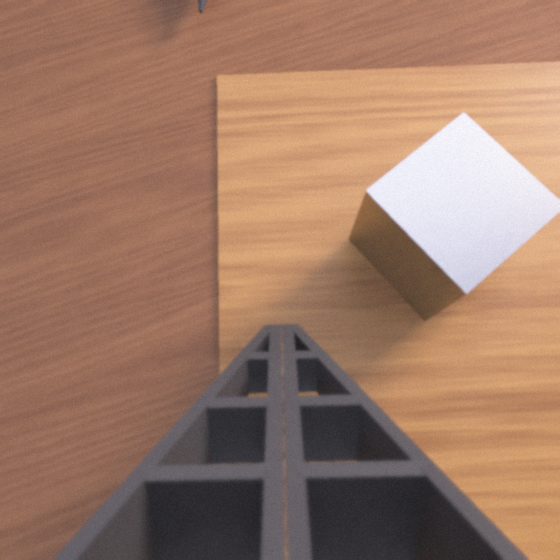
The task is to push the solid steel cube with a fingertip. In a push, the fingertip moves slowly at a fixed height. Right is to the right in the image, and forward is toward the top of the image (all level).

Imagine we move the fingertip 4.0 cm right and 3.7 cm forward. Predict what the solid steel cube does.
It slides, and turns clockwise by about 10° (seen from above).
